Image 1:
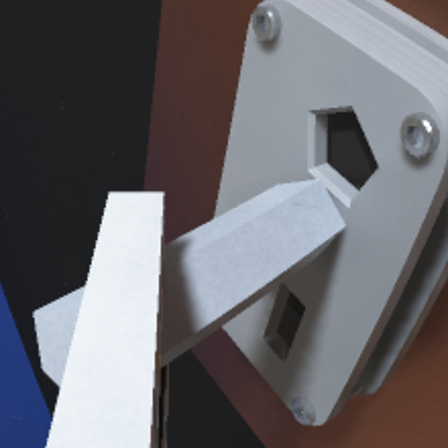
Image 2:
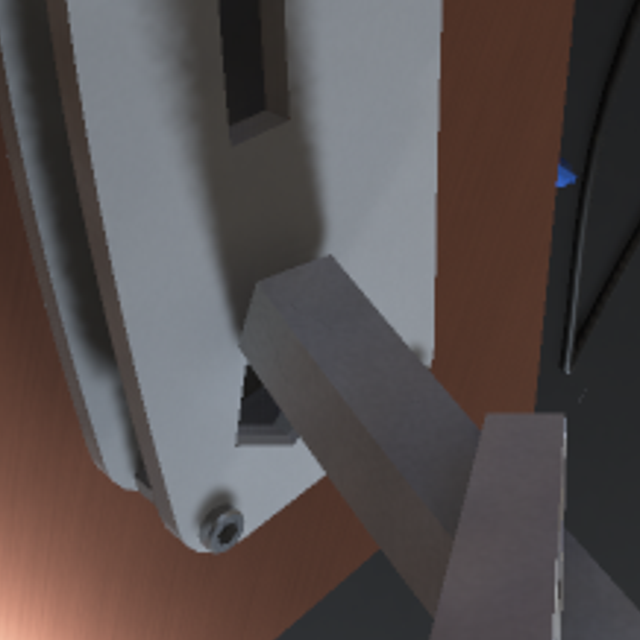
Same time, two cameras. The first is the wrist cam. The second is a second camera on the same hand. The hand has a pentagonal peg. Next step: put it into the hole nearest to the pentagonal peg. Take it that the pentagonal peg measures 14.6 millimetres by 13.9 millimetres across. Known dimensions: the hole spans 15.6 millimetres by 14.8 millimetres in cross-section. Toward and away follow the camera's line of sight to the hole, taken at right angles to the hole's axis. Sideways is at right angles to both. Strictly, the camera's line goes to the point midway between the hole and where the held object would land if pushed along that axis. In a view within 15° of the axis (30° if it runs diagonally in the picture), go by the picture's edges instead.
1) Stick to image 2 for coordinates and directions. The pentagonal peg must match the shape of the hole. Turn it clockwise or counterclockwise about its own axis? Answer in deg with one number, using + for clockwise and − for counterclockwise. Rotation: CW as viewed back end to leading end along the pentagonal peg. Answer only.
2
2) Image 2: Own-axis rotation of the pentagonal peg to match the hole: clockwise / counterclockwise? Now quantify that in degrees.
Clockwise, 2 degrees
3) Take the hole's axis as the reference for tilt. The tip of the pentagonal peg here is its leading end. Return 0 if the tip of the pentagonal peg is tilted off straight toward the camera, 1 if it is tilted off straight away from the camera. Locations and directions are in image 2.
1
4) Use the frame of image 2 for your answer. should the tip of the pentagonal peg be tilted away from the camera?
no
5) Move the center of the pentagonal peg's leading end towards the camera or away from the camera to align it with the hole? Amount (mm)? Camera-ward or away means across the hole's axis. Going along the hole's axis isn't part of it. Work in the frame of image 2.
Away, 10.1 mm
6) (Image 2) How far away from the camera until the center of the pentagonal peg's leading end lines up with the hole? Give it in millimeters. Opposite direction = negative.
10.1
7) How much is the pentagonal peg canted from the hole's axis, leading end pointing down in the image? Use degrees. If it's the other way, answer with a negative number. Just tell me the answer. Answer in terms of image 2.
-17
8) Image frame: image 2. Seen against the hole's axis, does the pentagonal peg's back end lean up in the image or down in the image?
Down
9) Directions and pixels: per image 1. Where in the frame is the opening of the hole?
(338, 153)
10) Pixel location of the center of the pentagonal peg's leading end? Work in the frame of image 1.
(307, 215)
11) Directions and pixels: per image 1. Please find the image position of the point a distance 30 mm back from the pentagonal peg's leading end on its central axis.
(196, 285)
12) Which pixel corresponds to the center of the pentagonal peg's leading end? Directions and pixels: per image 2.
(295, 308)
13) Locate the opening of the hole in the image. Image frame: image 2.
(286, 390)
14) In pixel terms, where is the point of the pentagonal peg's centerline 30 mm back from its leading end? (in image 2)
(447, 503)
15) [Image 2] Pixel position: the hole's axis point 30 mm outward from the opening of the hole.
(482, 515)
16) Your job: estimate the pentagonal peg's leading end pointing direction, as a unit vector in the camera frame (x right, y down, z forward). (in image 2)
[-0.61, -0.62, 0.49]
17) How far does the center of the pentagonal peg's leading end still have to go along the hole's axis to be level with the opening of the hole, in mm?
2.4 mm
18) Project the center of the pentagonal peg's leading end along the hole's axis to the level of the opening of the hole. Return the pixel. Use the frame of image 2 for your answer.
(281, 300)
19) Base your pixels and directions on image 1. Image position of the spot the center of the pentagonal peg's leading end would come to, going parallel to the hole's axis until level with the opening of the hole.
(317, 211)
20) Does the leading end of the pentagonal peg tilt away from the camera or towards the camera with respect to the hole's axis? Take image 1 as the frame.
Away
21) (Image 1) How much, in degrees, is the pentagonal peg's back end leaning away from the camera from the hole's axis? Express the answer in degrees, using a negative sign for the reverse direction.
-16
